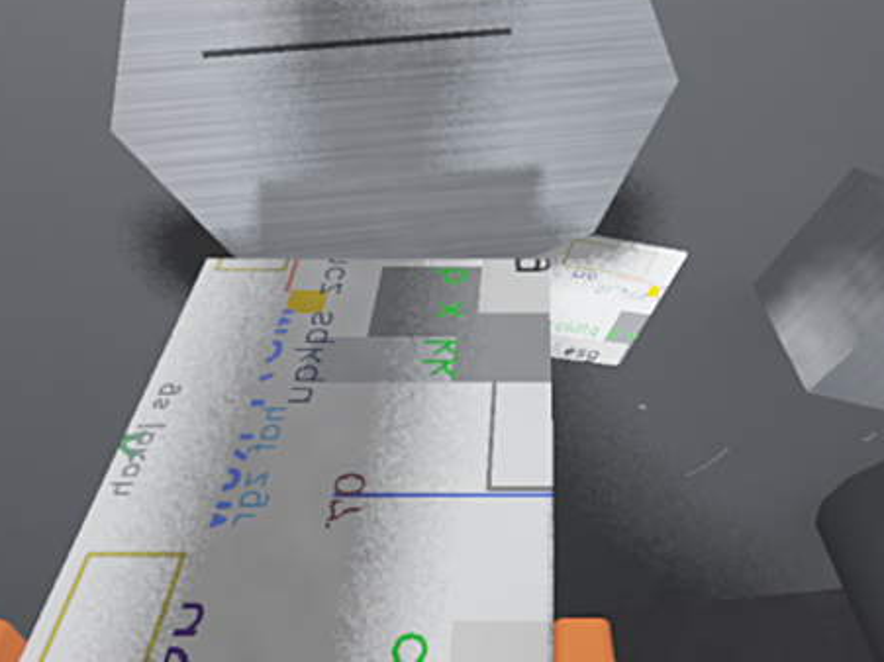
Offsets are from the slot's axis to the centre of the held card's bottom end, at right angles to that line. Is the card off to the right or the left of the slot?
It's off to the right.
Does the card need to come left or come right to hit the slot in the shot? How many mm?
Left, 3.3 mm
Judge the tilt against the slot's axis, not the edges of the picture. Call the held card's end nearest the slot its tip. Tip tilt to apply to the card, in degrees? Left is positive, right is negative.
+9°
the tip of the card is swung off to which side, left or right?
right
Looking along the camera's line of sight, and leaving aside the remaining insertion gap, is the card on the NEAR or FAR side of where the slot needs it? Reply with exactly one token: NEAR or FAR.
FAR
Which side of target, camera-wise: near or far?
Far.
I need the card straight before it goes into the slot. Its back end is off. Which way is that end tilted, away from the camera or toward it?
Away from the camera.
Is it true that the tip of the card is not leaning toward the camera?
No
